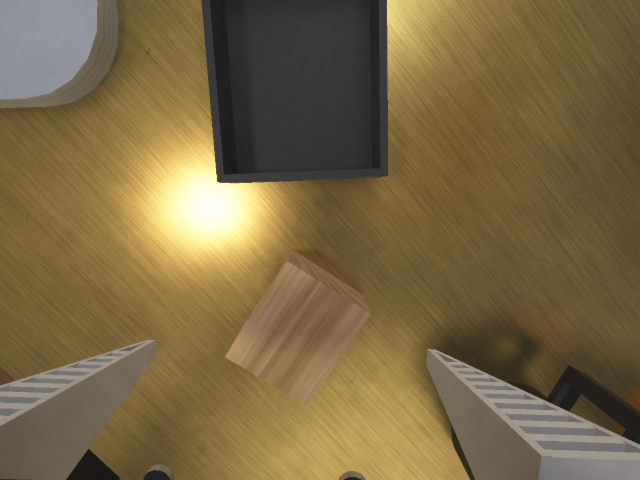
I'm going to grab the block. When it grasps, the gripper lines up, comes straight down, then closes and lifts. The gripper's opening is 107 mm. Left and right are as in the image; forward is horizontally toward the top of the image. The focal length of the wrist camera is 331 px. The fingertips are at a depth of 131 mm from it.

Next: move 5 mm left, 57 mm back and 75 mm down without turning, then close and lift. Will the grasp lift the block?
No.

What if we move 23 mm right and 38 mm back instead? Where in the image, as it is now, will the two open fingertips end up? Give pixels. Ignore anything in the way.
[219, 434] and [479, 443]

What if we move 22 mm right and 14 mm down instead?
[221, 332] and [465, 340]
